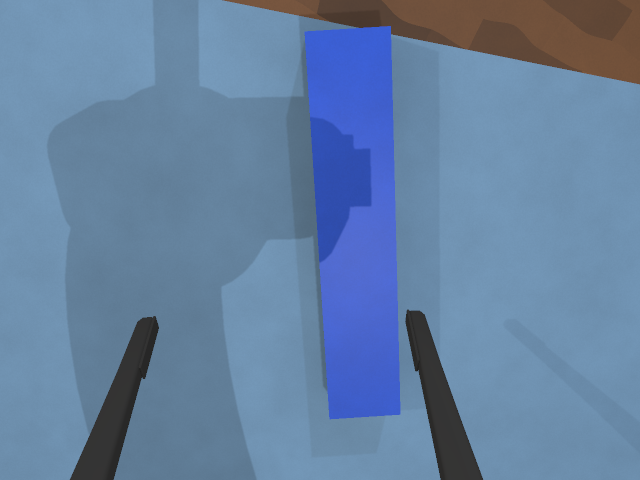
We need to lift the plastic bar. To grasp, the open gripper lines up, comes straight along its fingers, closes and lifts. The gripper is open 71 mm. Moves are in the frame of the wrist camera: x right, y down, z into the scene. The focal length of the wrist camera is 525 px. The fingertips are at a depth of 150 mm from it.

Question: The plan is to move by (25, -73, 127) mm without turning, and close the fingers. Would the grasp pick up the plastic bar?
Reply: Yes

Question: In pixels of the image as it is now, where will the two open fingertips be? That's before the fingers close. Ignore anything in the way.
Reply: (279, 144) and (413, 141)
